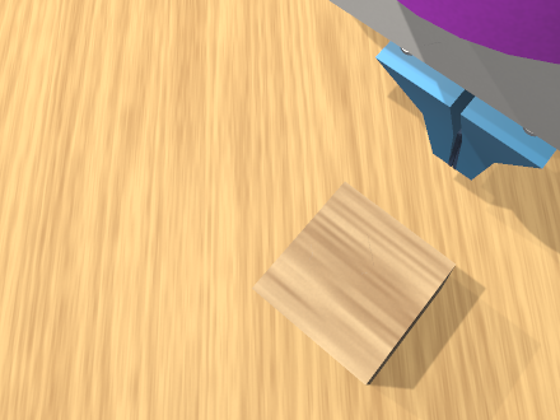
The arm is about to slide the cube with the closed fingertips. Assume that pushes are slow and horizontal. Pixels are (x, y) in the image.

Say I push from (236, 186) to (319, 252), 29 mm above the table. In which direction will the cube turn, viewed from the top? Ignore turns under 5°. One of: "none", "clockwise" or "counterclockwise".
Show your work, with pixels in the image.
In the image, it goes mostly right.
The center of mass is at (357, 288). Projected to the push's height, it's at (356, 283).
The push's line passes through the center of mass.
Pushing right, through the center of mass, slides it with almost no turn.
Answer: none
